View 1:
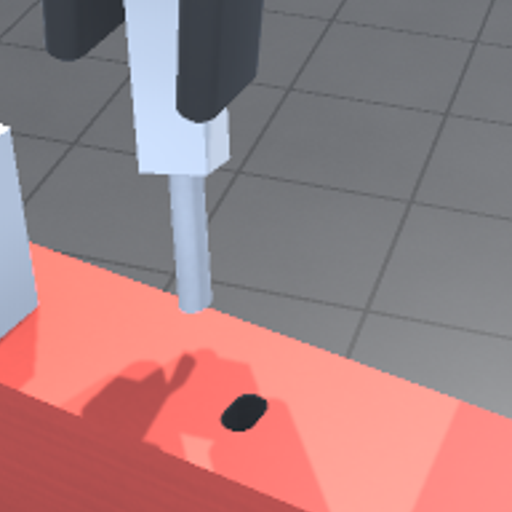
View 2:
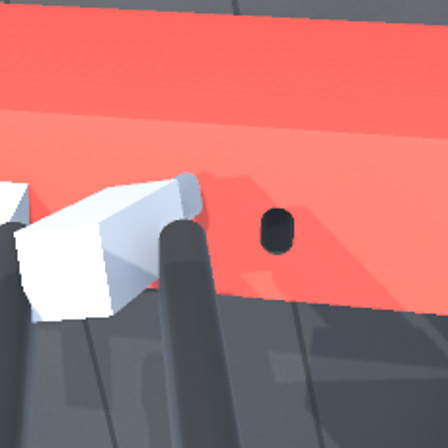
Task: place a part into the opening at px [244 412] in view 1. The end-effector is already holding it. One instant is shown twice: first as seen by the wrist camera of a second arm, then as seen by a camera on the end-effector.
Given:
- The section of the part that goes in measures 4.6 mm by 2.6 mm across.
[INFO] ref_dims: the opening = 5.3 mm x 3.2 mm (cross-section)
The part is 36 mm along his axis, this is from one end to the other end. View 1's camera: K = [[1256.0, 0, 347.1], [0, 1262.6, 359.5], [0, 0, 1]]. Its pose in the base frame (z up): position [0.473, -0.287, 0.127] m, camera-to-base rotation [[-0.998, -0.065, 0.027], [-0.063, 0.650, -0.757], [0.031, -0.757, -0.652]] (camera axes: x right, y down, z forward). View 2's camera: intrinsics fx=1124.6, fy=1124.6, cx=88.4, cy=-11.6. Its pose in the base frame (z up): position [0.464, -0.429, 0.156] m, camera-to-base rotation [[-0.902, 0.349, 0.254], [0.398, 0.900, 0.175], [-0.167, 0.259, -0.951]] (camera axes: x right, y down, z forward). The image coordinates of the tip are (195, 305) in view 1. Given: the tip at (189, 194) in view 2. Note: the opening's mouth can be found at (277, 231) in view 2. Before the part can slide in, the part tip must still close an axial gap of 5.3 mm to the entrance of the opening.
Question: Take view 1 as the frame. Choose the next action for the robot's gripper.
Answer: Tilt the part's back end 18.5° toward the viewer, pivoting on its tip. Turn it 14.2° clockwise, as seen from its back end. Move the part 4.3 mm to the right and 10.3 mm toward the viewer. Then guide it straight in.

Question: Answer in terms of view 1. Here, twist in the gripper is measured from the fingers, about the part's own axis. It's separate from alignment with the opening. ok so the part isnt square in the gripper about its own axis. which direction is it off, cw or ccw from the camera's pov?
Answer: ccw

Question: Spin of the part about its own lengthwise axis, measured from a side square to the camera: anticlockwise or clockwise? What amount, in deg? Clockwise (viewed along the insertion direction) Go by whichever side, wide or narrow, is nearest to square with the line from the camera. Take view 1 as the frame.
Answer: Clockwise, 21.2°
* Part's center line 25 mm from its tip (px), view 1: (177, 51)
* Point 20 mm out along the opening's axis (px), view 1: (239, 243)
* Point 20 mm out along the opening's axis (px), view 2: (275, 332)
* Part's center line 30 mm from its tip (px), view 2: (89, 256)
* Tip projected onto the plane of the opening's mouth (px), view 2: (193, 173)
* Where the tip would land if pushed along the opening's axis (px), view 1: (198, 346)

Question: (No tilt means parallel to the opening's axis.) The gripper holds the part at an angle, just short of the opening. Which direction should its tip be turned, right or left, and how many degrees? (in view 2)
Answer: Left, 11.8 degrees

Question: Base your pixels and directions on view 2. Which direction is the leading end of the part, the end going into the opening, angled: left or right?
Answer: right
